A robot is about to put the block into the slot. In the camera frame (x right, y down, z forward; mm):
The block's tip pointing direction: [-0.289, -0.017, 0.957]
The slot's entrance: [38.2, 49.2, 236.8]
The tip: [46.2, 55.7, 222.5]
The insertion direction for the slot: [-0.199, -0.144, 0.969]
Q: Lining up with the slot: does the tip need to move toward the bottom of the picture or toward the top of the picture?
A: up

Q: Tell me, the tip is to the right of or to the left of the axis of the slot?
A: right

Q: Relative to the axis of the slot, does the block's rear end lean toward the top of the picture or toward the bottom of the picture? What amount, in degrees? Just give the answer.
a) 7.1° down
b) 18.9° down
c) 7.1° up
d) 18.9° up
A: c

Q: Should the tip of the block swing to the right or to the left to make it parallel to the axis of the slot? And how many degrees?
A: 5.4° right
